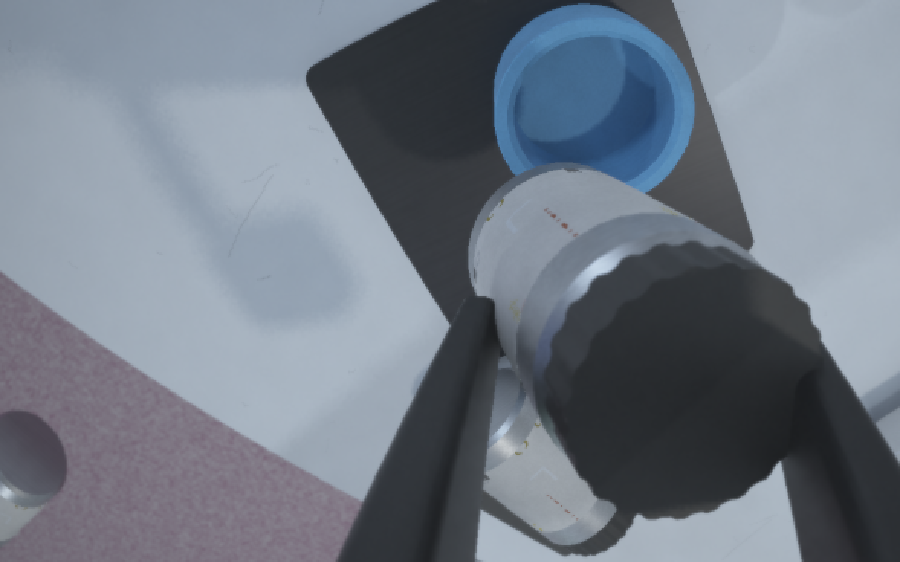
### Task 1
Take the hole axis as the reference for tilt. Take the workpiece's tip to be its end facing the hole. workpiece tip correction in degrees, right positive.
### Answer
13
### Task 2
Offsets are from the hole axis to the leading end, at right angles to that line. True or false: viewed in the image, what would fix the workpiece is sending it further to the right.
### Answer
True
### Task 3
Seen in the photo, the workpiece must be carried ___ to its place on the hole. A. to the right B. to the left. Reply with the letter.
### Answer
A
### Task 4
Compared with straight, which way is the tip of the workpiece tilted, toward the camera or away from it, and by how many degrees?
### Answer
Away from the camera, 7°
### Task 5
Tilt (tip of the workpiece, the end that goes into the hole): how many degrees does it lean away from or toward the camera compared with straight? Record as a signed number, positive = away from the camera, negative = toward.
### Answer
7°
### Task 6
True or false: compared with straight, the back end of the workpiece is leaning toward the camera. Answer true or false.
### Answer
true
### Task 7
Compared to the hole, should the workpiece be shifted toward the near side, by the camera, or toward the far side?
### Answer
Toward the near side, 16.5 mm.
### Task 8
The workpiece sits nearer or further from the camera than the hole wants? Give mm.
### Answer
Further, 16.5 mm.
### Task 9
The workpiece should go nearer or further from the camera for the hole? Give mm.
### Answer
Nearer, 16.5 mm.
